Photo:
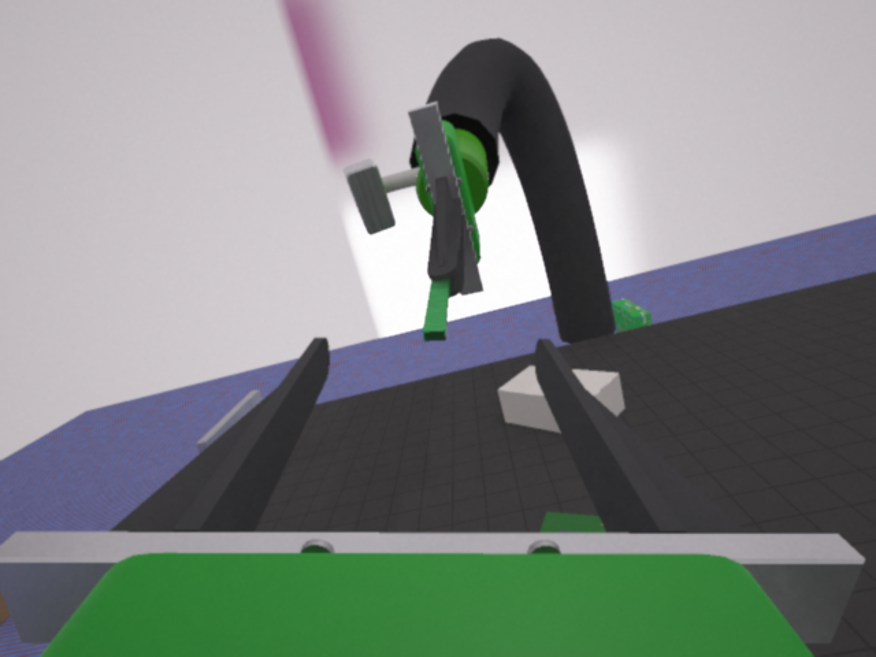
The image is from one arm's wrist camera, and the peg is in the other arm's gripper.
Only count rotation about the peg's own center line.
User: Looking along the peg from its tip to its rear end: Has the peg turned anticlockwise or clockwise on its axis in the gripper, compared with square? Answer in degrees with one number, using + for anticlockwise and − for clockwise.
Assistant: -11
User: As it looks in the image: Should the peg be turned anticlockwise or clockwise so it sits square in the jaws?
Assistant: anticlockwise
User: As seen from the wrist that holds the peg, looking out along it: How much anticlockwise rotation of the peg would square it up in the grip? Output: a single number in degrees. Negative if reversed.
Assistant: -11
